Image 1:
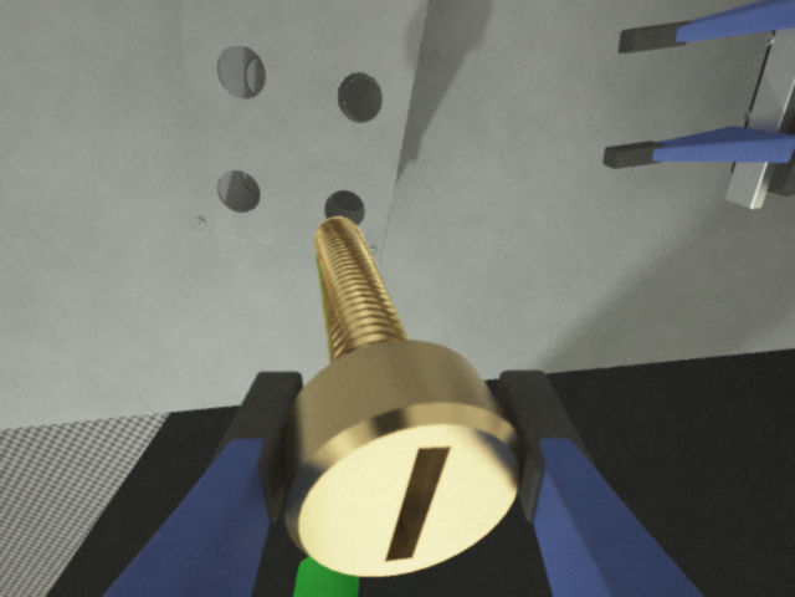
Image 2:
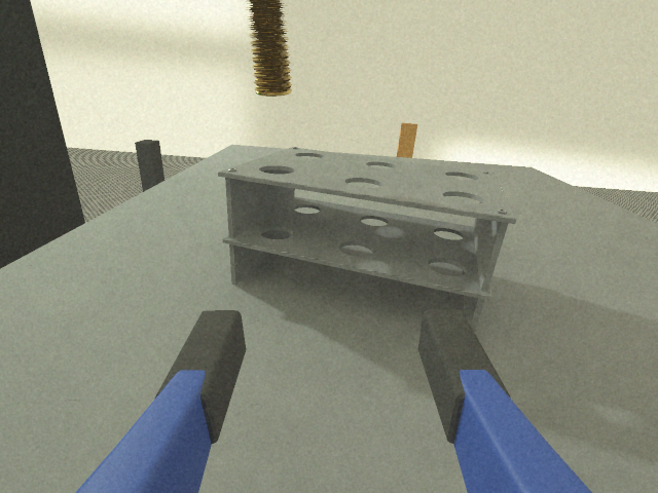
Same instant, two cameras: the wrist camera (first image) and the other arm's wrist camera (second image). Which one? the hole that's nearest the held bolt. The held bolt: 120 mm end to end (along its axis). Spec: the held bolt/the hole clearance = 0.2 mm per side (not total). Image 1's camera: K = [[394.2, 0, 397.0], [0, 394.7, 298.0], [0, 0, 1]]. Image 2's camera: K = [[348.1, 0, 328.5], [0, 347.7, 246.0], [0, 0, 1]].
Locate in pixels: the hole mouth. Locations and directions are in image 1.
[344, 211]

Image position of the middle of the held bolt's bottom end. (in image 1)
[338, 238]

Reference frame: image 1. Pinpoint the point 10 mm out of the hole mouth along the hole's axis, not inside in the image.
[343, 215]

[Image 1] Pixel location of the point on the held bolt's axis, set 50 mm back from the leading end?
[353, 294]

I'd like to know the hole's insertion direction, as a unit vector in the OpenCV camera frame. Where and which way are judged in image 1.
[-0.05, -0.43, 0.90]

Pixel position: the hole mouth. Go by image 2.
[277, 169]

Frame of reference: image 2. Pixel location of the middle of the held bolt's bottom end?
[273, 92]

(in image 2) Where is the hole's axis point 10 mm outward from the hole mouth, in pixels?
[277, 152]

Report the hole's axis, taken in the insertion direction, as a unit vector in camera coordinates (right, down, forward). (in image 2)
[-0.07, 0.90, 0.43]

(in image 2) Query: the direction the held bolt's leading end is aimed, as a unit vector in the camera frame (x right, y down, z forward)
[0.00, 0.82, 0.57]

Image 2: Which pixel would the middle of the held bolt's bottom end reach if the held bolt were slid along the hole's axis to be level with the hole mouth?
[273, 169]

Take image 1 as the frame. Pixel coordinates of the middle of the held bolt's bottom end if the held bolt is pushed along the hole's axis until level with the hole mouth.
[345, 214]

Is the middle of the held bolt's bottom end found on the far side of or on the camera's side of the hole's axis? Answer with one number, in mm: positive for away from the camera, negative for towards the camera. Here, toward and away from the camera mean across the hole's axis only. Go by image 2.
0.4

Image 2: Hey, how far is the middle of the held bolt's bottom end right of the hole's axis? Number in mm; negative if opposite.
-1.8

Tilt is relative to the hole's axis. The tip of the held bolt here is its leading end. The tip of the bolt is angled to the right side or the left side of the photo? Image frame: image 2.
It is angled to the right side.

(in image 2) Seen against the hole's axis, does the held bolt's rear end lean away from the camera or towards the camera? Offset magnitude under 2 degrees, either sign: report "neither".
Towards

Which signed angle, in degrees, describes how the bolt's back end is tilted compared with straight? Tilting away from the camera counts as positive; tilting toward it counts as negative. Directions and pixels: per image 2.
-9°

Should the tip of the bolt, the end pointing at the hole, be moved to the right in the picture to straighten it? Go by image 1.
Yes

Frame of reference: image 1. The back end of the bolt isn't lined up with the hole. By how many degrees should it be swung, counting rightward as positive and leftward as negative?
-10°
